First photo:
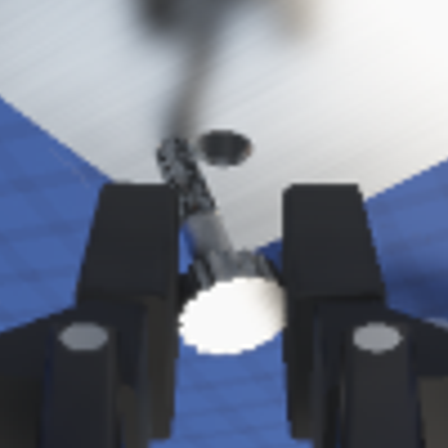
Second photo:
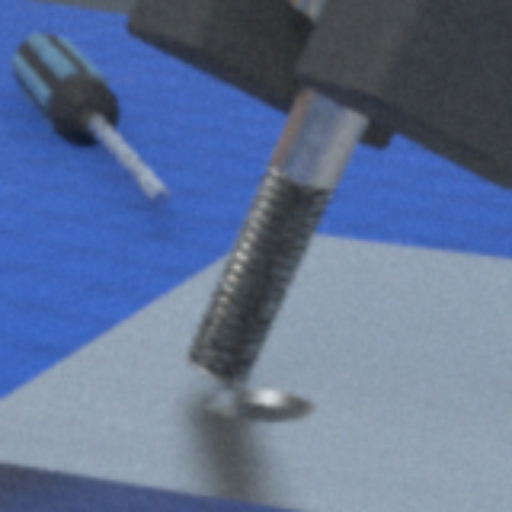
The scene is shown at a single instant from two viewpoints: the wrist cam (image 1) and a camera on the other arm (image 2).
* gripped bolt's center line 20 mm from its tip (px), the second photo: [314, 149]
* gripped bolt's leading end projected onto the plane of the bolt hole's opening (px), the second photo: [214, 381]
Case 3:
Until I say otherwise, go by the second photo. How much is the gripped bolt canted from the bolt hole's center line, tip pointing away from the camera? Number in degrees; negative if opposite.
6
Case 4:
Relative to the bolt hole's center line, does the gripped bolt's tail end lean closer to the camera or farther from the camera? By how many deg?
closer, 6 deg
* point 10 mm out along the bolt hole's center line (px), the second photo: [271, 283]
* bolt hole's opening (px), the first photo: [223, 148]
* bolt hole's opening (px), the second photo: [260, 405]
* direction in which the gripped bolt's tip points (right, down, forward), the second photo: [-0.33, 0.81, 0.48]
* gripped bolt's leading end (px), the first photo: [173, 151]
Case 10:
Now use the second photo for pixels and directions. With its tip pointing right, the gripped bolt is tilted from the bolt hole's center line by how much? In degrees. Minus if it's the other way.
-18
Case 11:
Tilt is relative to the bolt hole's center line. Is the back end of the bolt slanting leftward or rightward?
It slants rightward.
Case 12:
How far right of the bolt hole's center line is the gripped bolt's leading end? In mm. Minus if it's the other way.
-3.8
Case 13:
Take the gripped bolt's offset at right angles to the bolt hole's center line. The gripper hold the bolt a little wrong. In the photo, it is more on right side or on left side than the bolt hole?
Left side
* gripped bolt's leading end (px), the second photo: [215, 369]
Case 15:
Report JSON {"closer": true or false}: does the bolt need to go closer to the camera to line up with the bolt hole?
{"closer": true}
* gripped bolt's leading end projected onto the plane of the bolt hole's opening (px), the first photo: [174, 146]
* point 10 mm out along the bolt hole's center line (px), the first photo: [222, 200]
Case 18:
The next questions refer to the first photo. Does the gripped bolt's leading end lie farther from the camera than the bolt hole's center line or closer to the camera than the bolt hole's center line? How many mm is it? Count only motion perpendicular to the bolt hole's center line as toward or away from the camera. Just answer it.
closer, 0.2 mm
